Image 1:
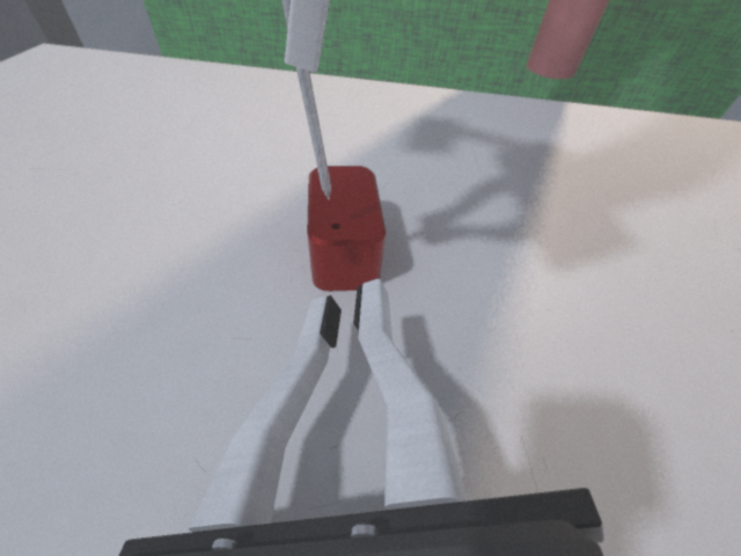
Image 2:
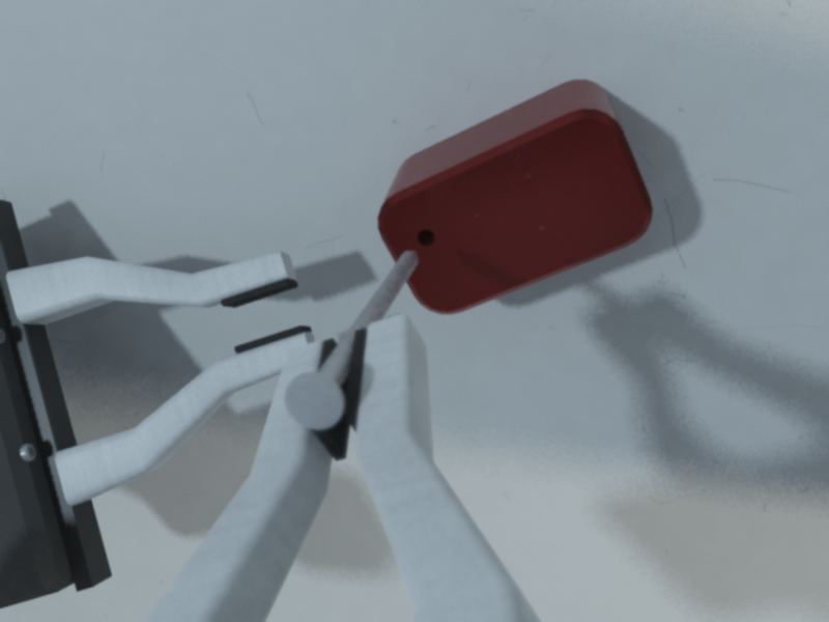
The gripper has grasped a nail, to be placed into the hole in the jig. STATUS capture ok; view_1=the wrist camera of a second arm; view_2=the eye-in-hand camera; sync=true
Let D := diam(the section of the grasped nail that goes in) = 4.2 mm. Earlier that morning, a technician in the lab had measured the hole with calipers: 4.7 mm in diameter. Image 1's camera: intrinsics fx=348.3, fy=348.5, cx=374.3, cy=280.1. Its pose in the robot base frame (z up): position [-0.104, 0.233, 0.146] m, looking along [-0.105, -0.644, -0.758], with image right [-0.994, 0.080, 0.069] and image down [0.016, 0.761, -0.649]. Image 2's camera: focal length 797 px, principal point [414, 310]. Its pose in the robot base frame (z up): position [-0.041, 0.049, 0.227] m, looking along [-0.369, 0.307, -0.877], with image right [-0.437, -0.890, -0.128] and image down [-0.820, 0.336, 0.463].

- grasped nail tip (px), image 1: [329, 199]
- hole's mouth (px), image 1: [335, 226]
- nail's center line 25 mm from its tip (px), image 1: [318, 147]
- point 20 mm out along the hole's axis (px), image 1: [335, 191]
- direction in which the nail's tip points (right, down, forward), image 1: [0.06, 0.63, 0.77]
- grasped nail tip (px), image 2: [414, 251]
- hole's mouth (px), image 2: [426, 237]
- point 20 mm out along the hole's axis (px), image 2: [416, 269]
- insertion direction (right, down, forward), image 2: [0.13, -0.46, 0.88]
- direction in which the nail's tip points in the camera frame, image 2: [0.19, -0.35, 0.92]
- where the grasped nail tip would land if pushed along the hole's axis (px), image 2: [422, 228]
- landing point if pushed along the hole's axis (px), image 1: [330, 226]
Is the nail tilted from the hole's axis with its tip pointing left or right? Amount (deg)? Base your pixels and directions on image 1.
right, 8 deg
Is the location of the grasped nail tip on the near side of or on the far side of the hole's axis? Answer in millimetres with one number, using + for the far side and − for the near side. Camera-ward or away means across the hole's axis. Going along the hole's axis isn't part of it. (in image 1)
0.3
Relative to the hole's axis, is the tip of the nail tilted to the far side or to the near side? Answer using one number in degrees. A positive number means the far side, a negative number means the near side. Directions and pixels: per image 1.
0
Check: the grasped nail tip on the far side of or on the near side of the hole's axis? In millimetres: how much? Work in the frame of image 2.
near side, 2.2 mm
